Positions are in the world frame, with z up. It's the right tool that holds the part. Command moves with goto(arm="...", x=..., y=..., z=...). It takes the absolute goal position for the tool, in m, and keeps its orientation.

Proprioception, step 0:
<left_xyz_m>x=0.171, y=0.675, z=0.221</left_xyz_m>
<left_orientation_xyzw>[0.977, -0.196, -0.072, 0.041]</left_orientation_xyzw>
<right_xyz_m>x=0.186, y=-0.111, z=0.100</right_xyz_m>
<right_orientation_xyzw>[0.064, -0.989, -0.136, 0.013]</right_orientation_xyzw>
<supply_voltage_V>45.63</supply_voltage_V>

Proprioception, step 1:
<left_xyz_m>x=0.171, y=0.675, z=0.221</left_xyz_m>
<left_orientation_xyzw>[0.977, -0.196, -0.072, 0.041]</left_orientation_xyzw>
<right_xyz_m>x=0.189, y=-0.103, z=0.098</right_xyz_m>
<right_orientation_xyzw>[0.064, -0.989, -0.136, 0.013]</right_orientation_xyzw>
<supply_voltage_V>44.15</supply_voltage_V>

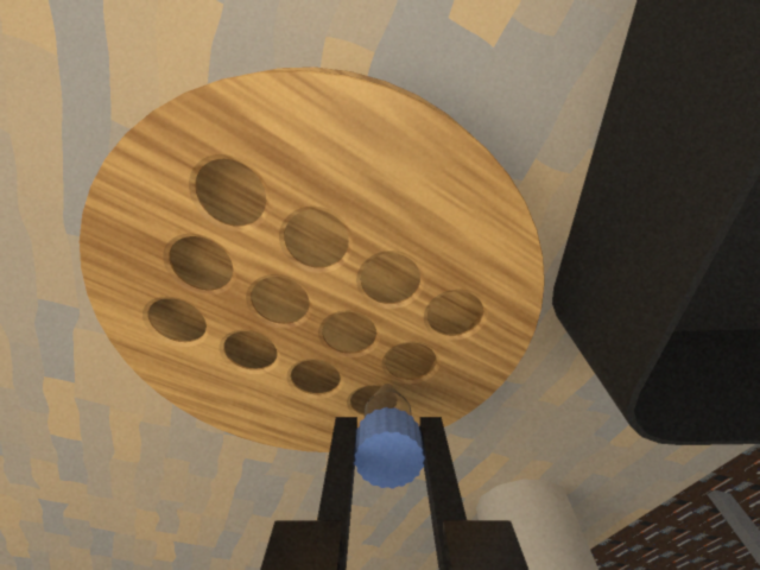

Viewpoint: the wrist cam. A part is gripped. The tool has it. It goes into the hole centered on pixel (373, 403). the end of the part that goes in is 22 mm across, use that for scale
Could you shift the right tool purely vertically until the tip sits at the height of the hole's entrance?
goto(arm="right", x=0.189, y=-0.103, z=0.097)
